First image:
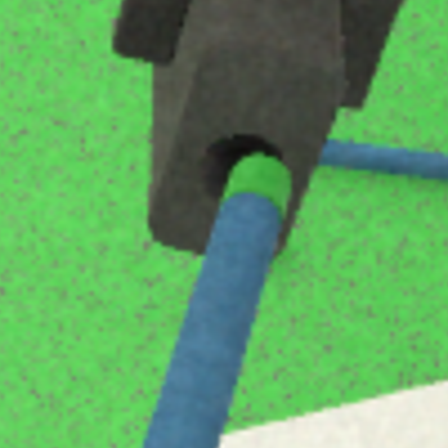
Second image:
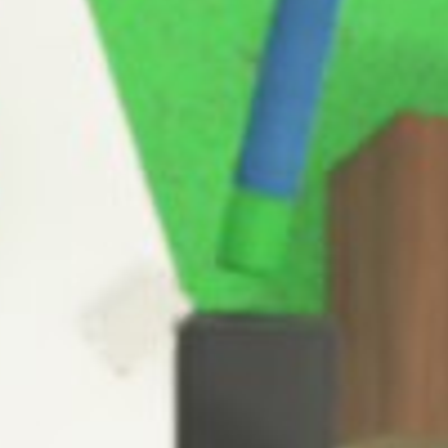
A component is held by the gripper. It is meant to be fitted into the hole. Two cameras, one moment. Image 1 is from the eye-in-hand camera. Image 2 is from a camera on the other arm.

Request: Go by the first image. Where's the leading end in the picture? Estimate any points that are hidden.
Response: (261, 178)
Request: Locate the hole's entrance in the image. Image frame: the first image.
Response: (241, 172)
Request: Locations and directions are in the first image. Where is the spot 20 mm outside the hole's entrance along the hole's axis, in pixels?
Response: (243, 259)
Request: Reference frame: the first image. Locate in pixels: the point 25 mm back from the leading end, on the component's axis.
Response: (231, 279)
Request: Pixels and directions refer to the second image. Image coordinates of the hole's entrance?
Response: (254, 317)
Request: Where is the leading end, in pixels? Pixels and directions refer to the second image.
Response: (243, 272)
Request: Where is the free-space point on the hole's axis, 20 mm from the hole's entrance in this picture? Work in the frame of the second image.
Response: (259, 167)
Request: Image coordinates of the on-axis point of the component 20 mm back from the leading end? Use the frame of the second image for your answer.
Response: (277, 123)
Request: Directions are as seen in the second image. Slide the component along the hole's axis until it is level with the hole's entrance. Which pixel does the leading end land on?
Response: (241, 318)
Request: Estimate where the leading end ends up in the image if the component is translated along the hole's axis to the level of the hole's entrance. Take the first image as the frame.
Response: (260, 154)
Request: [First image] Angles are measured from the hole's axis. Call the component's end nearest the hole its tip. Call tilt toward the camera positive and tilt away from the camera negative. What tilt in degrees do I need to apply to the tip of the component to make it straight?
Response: +4.7°
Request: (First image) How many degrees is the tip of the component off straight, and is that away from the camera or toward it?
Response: 4.7°, away from the camera
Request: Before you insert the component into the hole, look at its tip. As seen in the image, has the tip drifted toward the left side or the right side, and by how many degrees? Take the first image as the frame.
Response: The right side, 9.7 degrees
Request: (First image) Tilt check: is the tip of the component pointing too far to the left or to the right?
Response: right
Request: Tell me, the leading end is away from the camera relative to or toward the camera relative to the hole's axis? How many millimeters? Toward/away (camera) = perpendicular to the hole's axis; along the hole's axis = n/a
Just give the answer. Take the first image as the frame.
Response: 3 mm toward
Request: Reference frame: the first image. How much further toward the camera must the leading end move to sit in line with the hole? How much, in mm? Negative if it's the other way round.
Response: -3
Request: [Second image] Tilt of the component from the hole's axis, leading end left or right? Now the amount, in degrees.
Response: 10.7 deg left
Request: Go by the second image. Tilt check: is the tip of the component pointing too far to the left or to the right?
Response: left
